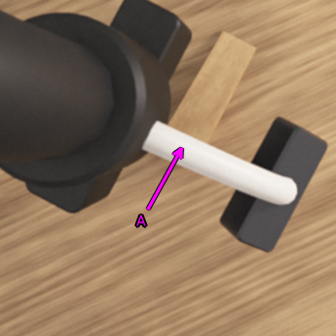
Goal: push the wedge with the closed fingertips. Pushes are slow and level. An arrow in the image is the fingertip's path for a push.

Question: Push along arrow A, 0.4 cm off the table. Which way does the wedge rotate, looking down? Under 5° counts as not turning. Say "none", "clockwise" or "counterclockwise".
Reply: none
